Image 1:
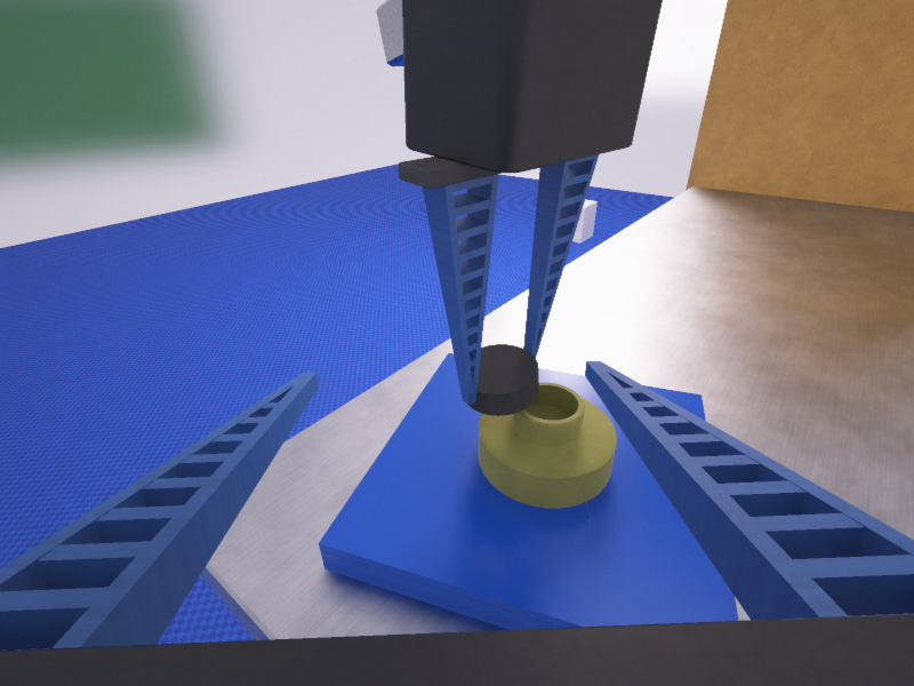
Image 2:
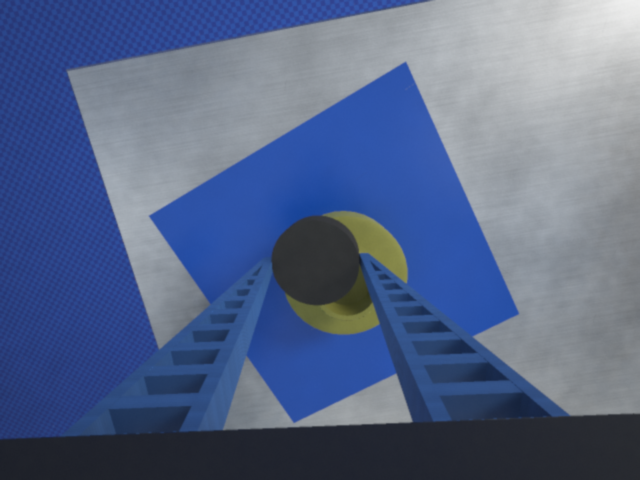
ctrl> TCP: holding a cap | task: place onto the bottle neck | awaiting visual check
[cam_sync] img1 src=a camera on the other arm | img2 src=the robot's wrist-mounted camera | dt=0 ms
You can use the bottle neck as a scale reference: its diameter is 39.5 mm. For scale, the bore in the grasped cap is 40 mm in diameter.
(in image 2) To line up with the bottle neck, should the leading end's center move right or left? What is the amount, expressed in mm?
right, 13.0 mm
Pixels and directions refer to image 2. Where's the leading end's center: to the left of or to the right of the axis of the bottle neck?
left
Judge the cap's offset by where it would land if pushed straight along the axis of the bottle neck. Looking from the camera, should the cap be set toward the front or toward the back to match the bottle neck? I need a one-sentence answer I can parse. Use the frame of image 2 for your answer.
It should be set toward the back.
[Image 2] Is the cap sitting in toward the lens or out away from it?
in
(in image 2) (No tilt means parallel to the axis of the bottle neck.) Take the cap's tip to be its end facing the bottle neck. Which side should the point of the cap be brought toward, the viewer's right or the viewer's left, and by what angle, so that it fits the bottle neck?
The viewer's left, 8°
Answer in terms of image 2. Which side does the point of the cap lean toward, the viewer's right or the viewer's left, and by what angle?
The viewer's right, 8°
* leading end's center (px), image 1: (500, 389)
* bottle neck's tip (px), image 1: (548, 401)
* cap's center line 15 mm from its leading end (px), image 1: (498, 368)
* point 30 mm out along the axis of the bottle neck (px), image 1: (553, 356)
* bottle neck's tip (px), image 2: (348, 289)
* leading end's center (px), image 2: (318, 255)
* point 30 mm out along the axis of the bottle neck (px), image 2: (354, 314)
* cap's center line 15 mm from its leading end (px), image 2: (314, 264)
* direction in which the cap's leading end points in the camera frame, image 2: [0.13, -0.23, 0.96]
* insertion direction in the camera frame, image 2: [-0.01, -0.23, 0.97]
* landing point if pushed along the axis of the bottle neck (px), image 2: (318, 252)
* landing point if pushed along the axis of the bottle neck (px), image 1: (499, 396)
